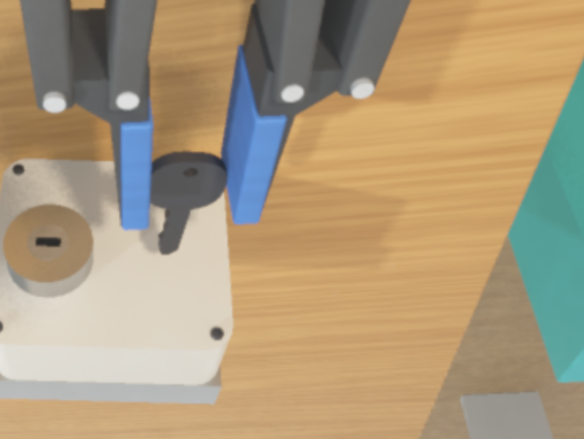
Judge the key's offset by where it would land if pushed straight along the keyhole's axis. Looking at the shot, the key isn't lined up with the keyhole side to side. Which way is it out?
Right
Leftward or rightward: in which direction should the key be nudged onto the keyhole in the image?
Leftward
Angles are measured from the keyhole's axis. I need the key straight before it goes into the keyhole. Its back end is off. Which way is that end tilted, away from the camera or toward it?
Away from the camera.
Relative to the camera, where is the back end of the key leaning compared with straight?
Away from the camera
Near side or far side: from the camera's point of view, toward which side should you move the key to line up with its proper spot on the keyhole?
Far side
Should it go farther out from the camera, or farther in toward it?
Farther out from the camera, 5 mm.
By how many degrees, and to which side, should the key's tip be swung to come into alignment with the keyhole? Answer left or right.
5 degrees, right
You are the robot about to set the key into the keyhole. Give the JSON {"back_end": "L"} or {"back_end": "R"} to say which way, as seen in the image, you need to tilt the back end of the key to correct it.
{"back_end": "L"}
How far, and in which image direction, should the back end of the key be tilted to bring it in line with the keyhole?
5° to the left
